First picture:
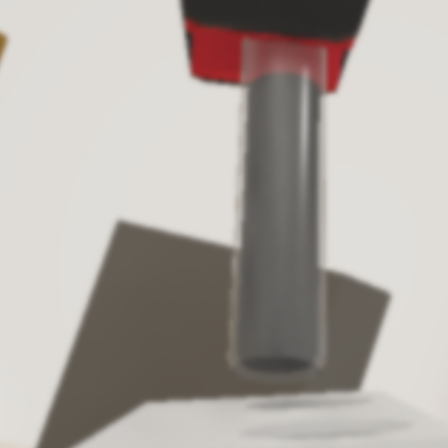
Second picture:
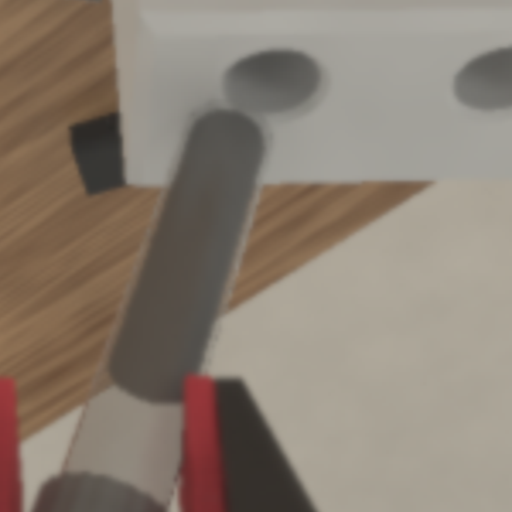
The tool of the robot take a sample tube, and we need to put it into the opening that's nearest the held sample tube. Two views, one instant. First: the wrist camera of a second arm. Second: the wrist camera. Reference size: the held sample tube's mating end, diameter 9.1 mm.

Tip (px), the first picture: (276, 370)
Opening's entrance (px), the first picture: (309, 403)
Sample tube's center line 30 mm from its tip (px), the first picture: (283, 99)
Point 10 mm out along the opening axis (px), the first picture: (303, 292)
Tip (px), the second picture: (231, 129)
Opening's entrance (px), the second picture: (272, 88)
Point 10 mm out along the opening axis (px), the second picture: (286, 167)
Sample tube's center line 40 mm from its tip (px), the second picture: (120, 470)
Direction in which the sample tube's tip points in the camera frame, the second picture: [0.28, -0.68, 0.68]
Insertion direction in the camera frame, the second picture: [-0.06, -0.77, 0.64]
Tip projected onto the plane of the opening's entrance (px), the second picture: (228, 107)
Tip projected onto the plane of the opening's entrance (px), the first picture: (278, 401)

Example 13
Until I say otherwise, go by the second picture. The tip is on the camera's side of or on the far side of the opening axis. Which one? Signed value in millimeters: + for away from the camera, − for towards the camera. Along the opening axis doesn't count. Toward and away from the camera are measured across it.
+1.8

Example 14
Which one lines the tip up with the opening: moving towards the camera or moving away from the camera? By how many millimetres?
Towards, 1.8 mm

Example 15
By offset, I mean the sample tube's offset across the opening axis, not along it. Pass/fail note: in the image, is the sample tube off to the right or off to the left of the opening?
Off to the left

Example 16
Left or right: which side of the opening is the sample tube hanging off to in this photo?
left

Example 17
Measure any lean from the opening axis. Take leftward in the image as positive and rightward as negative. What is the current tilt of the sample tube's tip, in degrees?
-18°

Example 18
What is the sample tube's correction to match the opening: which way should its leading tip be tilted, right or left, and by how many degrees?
Left, 18 degrees

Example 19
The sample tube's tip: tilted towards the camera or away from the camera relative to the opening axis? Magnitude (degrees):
Away, 9°

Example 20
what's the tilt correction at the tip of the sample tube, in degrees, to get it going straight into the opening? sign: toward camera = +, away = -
+9°

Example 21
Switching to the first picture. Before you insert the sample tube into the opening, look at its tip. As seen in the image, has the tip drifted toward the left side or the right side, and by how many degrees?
The left side, 4 degrees
